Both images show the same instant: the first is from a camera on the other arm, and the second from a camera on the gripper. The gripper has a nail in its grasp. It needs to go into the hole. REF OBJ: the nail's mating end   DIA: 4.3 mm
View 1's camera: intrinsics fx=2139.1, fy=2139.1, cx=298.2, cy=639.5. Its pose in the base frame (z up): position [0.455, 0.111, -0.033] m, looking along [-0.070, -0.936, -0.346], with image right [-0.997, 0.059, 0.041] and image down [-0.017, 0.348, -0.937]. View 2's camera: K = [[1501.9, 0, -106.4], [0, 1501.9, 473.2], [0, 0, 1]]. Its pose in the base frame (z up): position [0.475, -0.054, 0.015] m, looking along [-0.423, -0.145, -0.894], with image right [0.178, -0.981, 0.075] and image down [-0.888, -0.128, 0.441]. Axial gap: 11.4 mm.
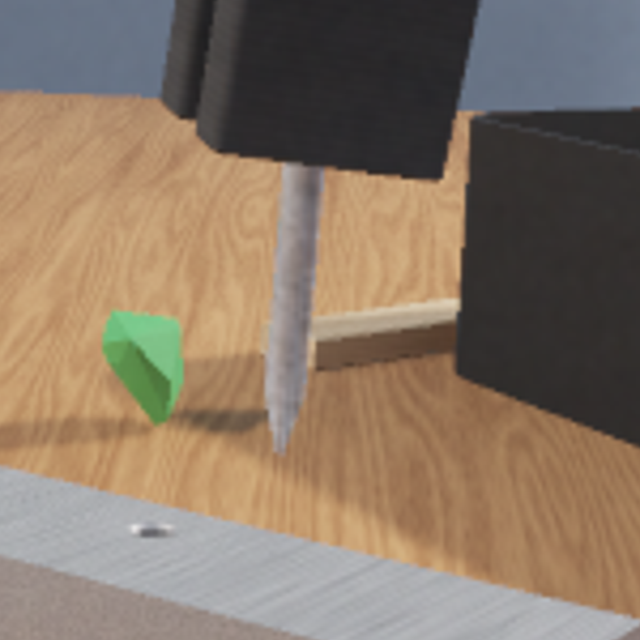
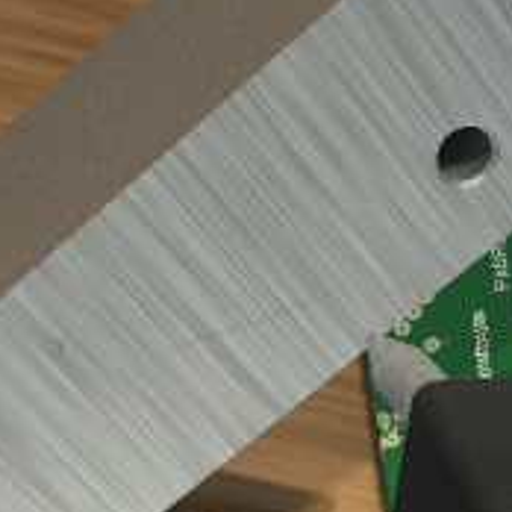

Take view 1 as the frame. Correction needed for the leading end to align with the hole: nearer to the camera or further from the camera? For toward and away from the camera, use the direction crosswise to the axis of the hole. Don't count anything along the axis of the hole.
further
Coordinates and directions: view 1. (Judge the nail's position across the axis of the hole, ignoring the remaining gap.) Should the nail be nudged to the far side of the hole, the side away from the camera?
Yes
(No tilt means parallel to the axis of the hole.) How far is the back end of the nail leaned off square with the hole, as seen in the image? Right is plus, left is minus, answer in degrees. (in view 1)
3°
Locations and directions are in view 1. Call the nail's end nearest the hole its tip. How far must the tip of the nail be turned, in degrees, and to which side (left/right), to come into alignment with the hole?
3 degrees, right
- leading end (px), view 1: [279, 454]
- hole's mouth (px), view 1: [154, 530]
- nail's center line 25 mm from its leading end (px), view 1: [299, 216]
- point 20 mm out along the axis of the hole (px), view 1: [157, 352]
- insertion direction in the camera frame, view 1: [-0.04, 0.94, 0.35]
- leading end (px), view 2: [370, 336]
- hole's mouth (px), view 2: [467, 155]
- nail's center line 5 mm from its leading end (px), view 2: [393, 363]
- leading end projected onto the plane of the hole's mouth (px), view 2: [322, 288]
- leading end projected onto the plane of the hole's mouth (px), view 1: [275, 556]
